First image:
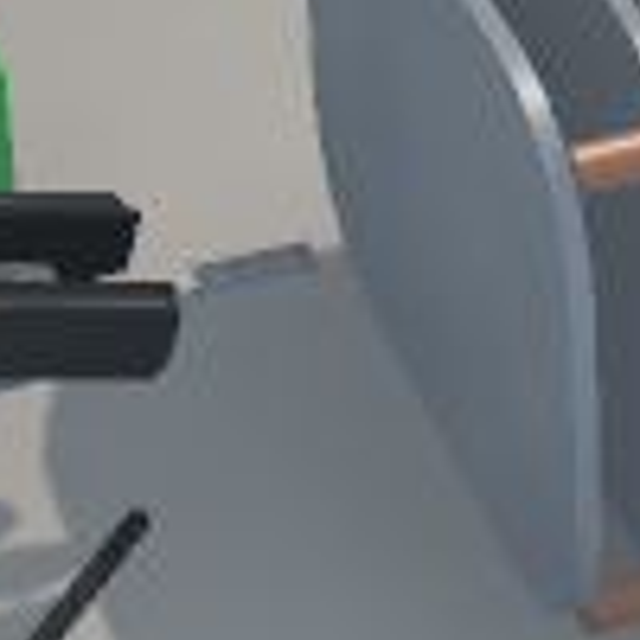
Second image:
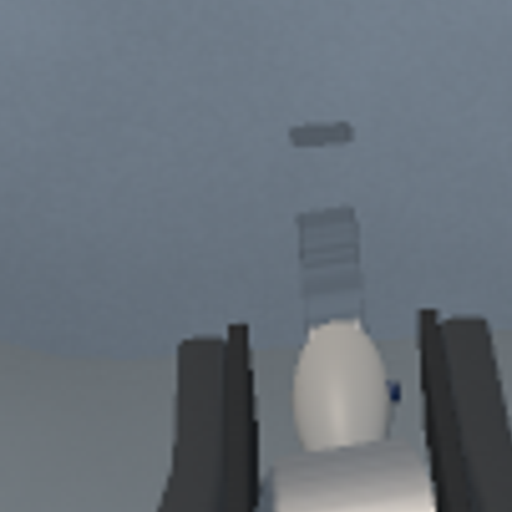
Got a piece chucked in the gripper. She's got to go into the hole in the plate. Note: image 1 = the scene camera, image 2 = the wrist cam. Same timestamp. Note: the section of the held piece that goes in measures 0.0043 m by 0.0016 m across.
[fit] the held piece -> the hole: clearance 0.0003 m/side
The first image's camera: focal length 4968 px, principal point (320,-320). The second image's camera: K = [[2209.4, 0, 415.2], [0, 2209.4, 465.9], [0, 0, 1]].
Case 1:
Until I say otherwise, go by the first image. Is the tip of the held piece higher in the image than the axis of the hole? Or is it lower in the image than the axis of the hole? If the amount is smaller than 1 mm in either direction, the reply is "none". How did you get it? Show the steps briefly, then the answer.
Leading end at (312,255), hole at (420,243)
Gap along the axis ≈ 11.8 mm
Pushed straight in, it lands at (419,229)
Its miss has a component of 13.7 px toward the top of the picture
Scale that way ≈ 9.61 px/mm
Offset = 13.7 / 9.61 = 1.4 mm
Answer: Higher
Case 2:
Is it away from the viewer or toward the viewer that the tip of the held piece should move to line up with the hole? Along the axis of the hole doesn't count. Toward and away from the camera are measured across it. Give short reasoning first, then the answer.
The first image: leading end at (312,255), hole at (420,243)
The second image: leading end at (326,216), hole at (321,135)
Let g be the gap along the axis, d the offset away from the first image's camera, and s the offset downward in the first image
s ≈ -1.4 mm
In the first image it looks 11.2 mm out along the axis: 0.97 g + 0.24 d = 11.2
In the second image it looks -0.1 mm across the axis (right is positive): -0.78 d + 0.63 s = -0.1
Solving: g = 11.8 mm, d = -1.0 mm
Answer: Away
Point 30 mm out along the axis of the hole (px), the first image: (146,310)
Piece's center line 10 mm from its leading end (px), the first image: (221,276)
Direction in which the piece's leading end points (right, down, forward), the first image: [0.95, -0.18, 0.26]
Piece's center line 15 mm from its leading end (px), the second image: (337,353)
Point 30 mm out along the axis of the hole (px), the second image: (343,407)
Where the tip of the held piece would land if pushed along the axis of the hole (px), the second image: (318,117)
